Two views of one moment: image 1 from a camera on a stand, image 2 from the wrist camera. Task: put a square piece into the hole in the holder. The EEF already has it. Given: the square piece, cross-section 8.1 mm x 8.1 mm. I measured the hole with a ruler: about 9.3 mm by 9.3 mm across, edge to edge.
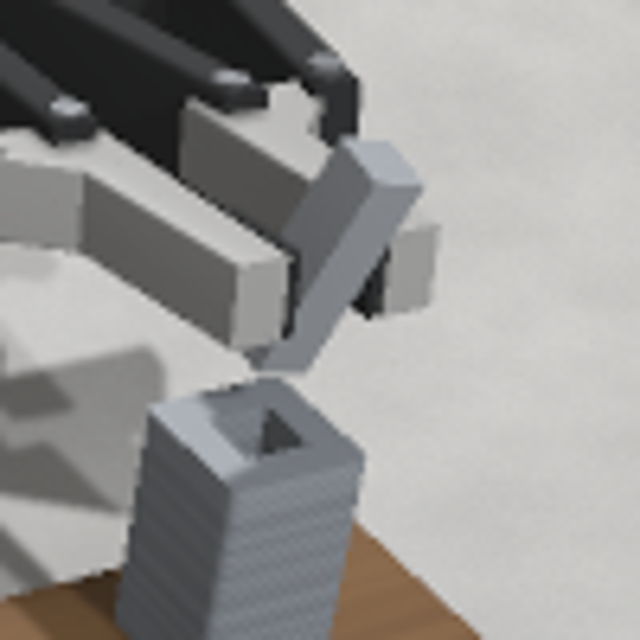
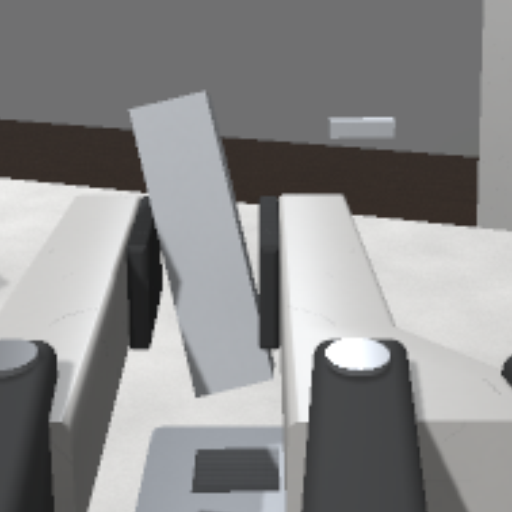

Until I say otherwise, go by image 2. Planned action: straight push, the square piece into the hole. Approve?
Not yet. Tilt the square piece's back end 13° right and 13° toward the camera, pivoting on its bottom. Move the square piece 0.15 cm away from the camera. Then slide it straight in.
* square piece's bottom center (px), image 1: [264, 351]
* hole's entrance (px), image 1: [257, 432]
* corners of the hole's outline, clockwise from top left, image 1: [205, 420], [267, 405], [310, 444], [248, 459]
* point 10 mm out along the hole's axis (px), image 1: [270, 363]
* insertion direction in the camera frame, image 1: [-0.15, 0.86, 0.49]
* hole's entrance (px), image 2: [236, 469]
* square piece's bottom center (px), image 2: [236, 380]
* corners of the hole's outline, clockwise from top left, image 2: [196, 448], [278, 448], [280, 492], [191, 492]
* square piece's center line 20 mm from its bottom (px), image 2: [192, 194]
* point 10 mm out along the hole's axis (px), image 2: [236, 381]
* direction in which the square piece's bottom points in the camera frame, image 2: [0.23, 0.97, -0.07]
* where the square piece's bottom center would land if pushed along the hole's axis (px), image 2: [237, 476]
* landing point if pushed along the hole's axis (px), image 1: [250, 426]

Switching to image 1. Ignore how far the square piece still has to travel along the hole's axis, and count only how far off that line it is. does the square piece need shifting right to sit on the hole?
yes

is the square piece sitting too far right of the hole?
no
